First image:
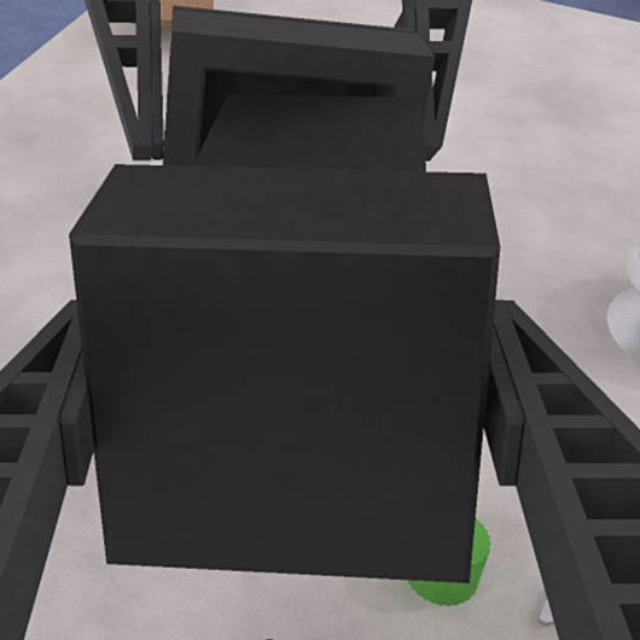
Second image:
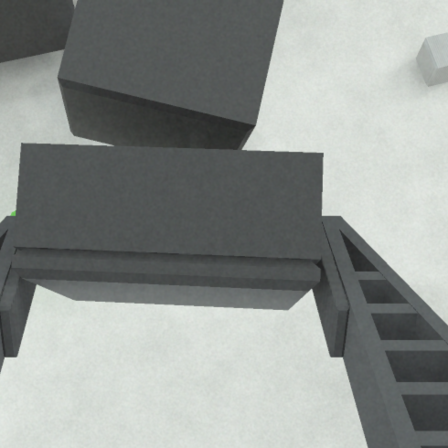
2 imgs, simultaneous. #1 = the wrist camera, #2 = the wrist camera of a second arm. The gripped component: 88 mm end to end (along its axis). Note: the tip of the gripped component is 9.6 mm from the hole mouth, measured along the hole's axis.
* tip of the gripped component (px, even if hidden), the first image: [324, 185]
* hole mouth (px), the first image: [290, 169]
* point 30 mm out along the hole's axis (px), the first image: [303, 226]
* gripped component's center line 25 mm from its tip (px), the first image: [315, 234]
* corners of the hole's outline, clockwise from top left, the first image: [205, 70], [394, 88], [366, 257], [191, 245]
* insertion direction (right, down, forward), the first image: [-0.09, -0.48, 0.87]
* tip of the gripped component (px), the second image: [152, 134]
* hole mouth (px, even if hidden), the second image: [179, 181]
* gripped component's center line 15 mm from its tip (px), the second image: [168, 66]
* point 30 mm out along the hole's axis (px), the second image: [186, 42]
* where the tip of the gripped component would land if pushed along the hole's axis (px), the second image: [149, 179]
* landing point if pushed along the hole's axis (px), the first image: [318, 168]
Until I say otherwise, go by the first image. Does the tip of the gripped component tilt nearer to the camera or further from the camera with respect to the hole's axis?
further
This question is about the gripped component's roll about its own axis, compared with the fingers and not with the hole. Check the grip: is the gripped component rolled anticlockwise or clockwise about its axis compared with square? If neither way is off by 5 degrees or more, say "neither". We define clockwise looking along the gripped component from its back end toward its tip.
neither
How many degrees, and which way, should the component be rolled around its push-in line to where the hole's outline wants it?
7° clockwise.
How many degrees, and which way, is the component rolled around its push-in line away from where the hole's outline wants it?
7° counterclockwise.
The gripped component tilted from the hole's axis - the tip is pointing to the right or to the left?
right
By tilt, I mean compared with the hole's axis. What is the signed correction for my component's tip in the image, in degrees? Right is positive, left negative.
-10°
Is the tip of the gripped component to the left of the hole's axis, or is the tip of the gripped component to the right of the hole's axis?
right
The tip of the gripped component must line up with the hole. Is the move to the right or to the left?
left
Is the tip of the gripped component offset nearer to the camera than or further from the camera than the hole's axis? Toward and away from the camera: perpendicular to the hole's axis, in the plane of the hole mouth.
further
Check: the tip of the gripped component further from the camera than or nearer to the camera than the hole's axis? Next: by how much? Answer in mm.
1.5 mm further
